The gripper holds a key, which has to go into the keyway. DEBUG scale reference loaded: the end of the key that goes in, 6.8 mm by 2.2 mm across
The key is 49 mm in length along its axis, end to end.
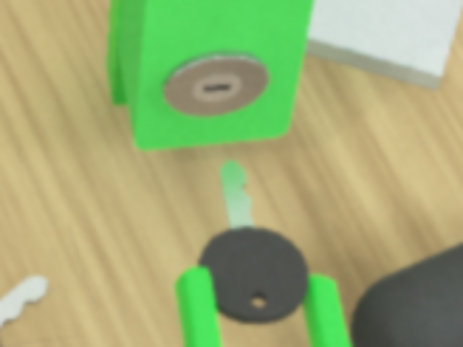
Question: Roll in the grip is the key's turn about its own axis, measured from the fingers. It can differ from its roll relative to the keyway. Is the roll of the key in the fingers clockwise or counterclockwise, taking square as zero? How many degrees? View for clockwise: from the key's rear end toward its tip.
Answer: Unclear from this view: probably between 8 degrees clockwise and 39 degrees counterclockwise. A closer look or another angle would help.
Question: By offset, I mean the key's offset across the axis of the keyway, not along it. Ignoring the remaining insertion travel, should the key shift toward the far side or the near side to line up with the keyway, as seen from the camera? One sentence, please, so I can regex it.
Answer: It should shift toward the near side.
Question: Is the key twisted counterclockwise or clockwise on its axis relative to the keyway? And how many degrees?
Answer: Unclear from this view: somewhere between 13 degrees clockwise and 34 degrees counterclockwise. I'd look again from closer, or from another side.
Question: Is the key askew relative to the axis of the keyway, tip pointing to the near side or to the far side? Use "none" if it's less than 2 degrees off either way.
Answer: Far side
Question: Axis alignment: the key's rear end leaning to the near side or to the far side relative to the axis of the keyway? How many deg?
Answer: 6 degrees to the near side
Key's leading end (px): (229, 163)
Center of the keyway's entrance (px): (216, 88)
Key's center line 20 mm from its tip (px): (242, 226)
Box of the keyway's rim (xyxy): [202, 83, 231, 92]
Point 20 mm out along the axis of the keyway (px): (229, 152)
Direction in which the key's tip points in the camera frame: [-0.11, -0.79, 0.60]
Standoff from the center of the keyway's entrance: 21.7 mm
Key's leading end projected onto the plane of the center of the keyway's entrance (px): (215, 93)
